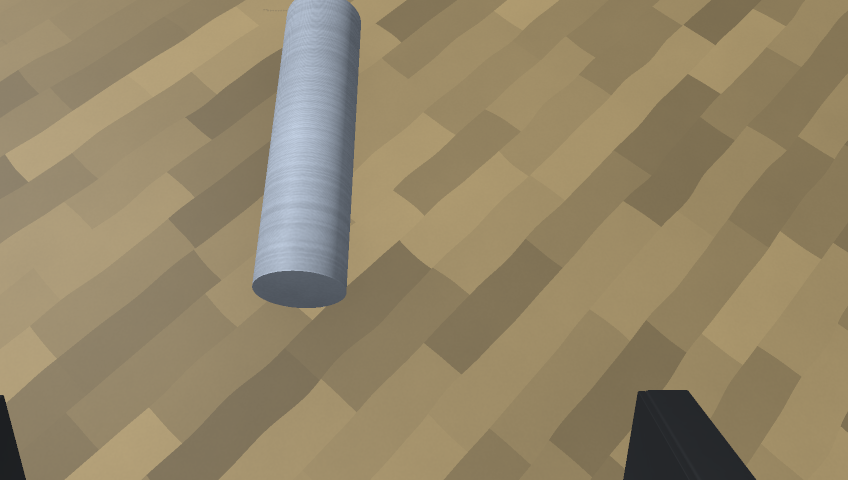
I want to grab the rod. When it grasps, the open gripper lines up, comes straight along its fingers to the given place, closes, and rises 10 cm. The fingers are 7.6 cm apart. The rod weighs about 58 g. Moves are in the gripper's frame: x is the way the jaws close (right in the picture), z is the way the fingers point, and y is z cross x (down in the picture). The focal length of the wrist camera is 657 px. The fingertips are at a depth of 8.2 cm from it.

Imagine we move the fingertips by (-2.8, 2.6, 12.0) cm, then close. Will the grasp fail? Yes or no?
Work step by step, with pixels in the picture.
Open fingertips: (153, 255) and (402, 256)
Their height above the table: 1.1 cm
Way in: clear.
The fingers overlap it by 2.1 cm from their tips.
Width at the pads: 2.8 cm
Once gripped, the pads press on it head-on.
Weight: about 58 g
Center of mass: (313, 140)
The pads can hold that.
Answer: No

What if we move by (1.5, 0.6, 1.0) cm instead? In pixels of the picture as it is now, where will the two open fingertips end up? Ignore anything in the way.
(172, 428) and (699, 424)
